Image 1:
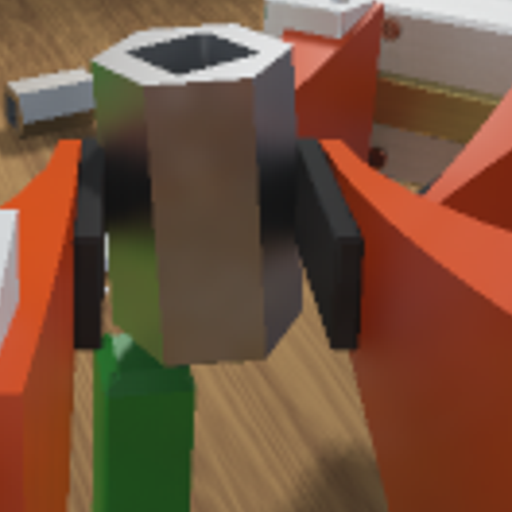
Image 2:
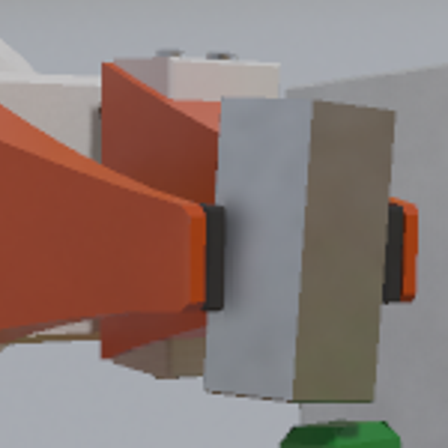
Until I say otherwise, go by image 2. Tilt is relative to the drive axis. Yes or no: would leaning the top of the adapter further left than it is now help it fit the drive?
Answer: yes
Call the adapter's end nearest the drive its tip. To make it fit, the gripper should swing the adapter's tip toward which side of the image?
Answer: Right
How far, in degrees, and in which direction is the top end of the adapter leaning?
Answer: 7° to the right
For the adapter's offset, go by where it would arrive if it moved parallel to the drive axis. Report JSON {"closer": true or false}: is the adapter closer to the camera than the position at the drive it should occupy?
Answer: {"closer": true}
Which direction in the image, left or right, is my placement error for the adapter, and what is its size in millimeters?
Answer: Left, 5.3 mm
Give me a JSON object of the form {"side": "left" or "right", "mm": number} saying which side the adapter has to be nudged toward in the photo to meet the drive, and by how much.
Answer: {"side": "right", "mm": 5.3}
